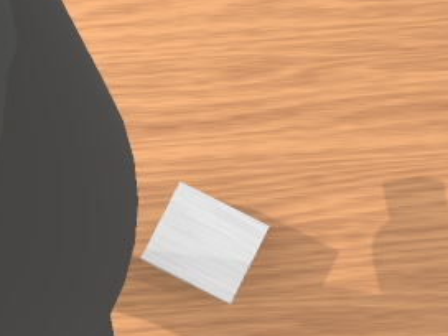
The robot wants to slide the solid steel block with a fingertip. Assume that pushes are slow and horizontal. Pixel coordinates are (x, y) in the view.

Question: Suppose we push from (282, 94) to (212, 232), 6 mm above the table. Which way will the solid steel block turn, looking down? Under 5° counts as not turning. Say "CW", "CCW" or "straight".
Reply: straight
